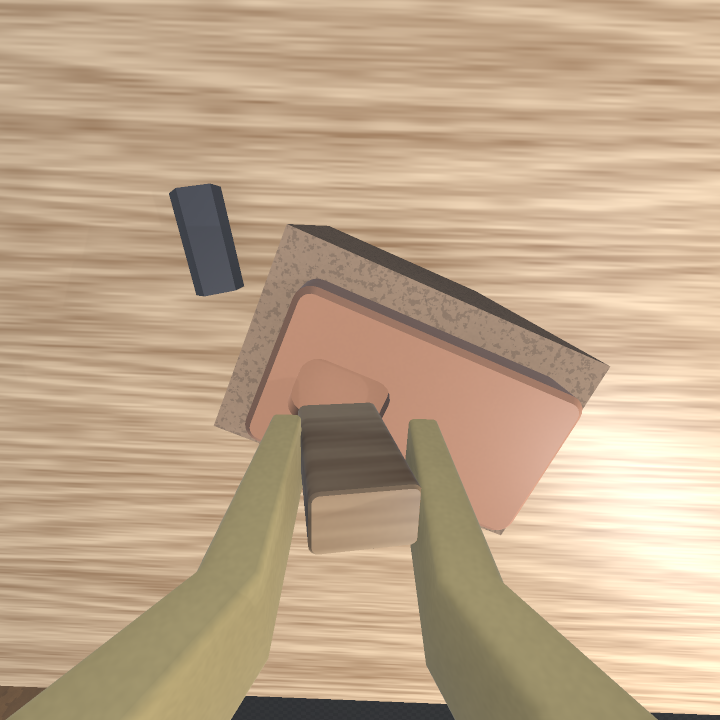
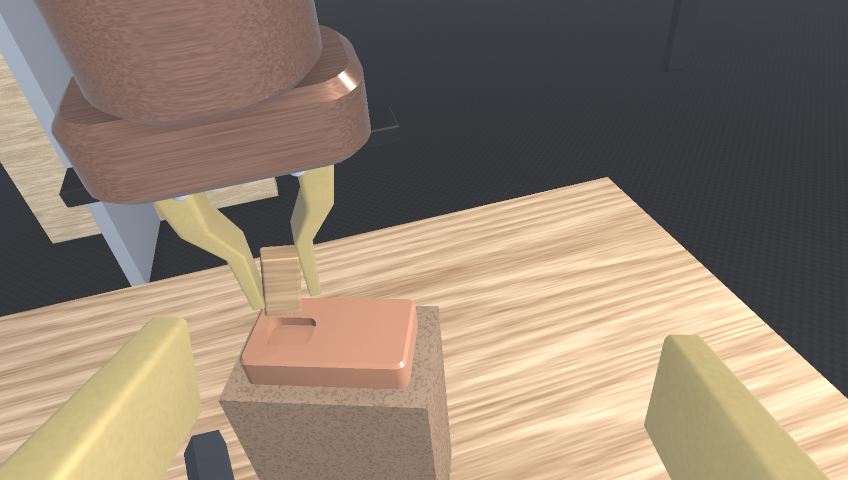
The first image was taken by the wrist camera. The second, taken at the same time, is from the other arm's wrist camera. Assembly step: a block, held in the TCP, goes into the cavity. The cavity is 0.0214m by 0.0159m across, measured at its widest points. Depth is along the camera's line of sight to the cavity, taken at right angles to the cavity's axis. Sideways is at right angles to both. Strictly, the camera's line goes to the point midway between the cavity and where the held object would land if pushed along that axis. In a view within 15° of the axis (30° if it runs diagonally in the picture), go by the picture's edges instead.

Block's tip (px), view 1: [336, 425]
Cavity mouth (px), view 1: [338, 401]
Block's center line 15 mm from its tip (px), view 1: [349, 466]
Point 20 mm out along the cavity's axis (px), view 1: [332, 446]
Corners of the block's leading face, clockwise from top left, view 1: [297, 404], [375, 401], [373, 445], [298, 449]
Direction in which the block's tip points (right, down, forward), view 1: [-0.17, -0.27, 0.95]
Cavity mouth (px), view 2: [289, 331]
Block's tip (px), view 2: [283, 307]
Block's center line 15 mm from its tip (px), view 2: [281, 279]
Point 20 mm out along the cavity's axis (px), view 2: [278, 297]
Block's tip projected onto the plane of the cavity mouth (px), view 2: [290, 329]
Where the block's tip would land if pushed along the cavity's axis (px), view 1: [340, 398]
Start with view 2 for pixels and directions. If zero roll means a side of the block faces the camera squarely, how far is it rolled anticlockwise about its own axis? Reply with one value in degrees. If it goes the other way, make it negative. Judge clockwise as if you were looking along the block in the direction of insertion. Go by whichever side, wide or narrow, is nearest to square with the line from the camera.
+1.7
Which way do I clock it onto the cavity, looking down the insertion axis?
Clockwise
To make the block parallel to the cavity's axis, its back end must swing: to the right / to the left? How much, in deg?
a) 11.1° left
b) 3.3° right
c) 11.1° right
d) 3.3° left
a
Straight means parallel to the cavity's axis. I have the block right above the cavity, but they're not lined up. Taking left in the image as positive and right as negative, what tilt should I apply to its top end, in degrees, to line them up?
11.1°
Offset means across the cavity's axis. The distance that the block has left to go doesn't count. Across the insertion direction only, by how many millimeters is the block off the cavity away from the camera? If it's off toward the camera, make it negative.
+1 mm
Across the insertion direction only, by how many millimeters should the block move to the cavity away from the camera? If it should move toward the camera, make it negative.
-1 mm
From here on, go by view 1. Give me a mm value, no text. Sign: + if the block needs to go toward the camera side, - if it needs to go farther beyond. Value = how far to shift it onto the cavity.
-1
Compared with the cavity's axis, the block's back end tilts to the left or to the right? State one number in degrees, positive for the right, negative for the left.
+10.8
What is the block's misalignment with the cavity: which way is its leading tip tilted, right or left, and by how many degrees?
Left, 10.8 degrees
